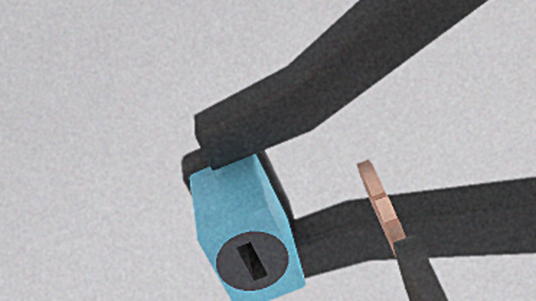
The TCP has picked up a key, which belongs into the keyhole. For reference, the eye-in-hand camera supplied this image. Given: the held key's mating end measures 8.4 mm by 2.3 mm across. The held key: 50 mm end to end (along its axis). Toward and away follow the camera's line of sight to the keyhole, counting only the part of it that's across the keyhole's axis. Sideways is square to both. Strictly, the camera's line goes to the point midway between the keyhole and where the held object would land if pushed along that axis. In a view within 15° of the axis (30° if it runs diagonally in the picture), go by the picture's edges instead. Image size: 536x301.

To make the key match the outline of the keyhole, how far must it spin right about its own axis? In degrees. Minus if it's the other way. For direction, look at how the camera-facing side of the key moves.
-3
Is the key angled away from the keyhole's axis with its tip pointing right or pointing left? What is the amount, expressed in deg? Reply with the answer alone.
Left, 3 degrees
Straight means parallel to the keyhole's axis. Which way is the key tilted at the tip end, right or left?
Left
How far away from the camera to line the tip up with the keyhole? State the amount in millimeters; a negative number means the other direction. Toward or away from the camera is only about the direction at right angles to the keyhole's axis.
14
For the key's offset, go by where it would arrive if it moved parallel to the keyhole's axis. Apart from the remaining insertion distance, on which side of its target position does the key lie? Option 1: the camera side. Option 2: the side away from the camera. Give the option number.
1
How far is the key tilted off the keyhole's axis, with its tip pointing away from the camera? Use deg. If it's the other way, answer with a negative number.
-19
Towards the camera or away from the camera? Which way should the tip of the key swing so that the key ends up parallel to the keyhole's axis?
Away
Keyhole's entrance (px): (252, 261)
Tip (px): (363, 165)
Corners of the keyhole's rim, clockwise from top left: (236, 247), (250, 241), (268, 275), (254, 281)
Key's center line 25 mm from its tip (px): (413, 274)
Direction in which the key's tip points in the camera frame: [-0.16, -0.76, 0.63]
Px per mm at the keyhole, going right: 5.1
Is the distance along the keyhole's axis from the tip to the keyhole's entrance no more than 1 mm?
Yes
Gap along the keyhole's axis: 1 mm
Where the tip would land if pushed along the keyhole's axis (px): (362, 163)
